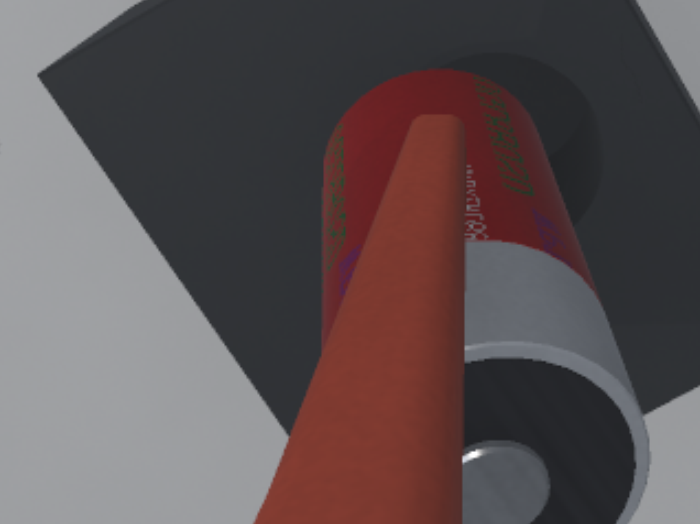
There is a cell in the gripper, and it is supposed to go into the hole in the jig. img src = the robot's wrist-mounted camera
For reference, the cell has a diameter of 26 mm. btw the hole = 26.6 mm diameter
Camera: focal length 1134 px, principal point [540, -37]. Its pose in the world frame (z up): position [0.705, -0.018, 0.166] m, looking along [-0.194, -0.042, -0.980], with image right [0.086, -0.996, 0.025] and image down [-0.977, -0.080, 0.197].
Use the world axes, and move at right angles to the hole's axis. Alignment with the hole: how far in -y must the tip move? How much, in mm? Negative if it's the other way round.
7.3

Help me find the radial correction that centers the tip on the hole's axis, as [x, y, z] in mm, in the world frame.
[0.4, -7.3, 0.0]

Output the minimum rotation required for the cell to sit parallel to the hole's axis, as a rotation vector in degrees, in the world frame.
[-9, 7, 0]

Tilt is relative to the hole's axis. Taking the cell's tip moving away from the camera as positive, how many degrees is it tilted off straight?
-7°

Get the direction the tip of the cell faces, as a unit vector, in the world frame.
[0.12, 0.16, -0.98]

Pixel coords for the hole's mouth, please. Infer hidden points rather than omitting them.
[496, 157]

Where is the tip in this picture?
[434, 167]

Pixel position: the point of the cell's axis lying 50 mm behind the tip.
[490, 484]

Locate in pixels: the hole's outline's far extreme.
[484, 257]

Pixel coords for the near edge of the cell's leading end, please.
[446, 68]

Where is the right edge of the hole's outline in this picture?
[603, 167]

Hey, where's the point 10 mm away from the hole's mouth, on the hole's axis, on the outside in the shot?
[494, 189]

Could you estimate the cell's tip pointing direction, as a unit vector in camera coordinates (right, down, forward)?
[-0.17, -0.33, 0.93]

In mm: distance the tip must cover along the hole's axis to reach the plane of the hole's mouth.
3.9 mm

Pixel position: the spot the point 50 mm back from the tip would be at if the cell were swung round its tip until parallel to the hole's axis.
[390, 414]

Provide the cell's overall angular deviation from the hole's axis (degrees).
12 deg
